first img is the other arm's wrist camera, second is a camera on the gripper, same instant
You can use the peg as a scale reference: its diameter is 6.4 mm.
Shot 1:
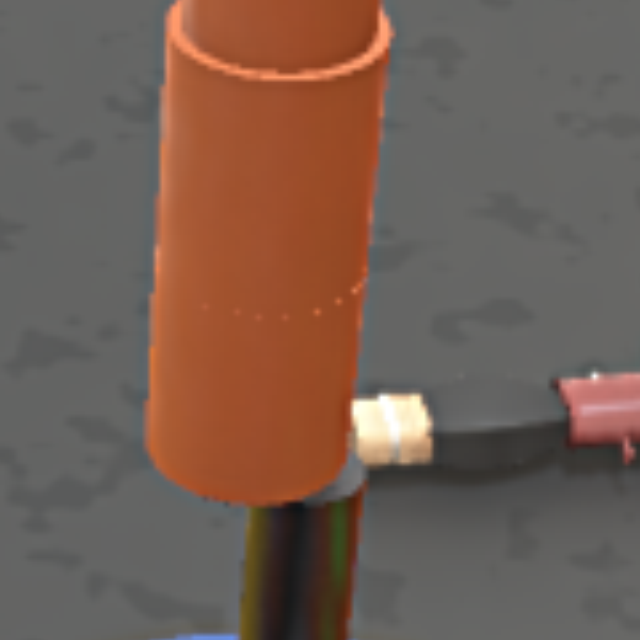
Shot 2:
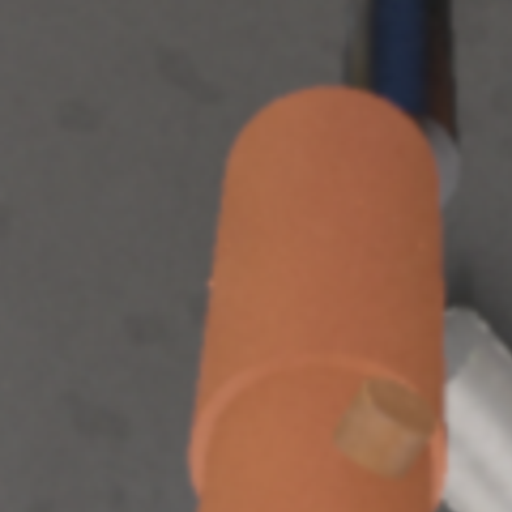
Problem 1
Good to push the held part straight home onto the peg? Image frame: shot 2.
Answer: Not yet. Move the held part 3.5 mm right and 0.6 mm towards the camera. Then push it straight on.
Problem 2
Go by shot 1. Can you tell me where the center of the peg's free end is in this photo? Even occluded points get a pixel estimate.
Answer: [308, 468]
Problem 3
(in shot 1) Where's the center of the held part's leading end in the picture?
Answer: [246, 446]
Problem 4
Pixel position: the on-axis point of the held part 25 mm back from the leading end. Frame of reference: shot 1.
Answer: [277, 48]
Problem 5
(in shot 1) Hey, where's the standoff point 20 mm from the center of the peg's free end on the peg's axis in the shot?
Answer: [336, 157]
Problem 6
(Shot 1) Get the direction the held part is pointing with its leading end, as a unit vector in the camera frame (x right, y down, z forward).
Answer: [0.00, 0.82, 0.58]
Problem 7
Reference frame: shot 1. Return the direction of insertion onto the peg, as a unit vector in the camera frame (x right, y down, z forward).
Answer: [0.00, 0.82, 0.57]
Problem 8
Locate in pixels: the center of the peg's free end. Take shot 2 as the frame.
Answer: [399, 168]
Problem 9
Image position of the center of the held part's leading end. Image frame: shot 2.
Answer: [332, 187]
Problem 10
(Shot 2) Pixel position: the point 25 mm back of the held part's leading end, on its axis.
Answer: [320, 448]
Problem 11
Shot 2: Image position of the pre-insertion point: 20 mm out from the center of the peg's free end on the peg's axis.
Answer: [398, 363]
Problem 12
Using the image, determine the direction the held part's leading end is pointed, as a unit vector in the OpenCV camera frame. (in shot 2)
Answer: [0.00, -0.66, 0.75]
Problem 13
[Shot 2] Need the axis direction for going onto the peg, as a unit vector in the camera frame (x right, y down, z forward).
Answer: [0.01, -0.65, 0.76]
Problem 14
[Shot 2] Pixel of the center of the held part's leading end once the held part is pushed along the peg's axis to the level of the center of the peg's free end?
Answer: [333, 176]
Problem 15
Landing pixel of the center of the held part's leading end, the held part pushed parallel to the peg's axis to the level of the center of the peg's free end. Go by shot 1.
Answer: [245, 465]
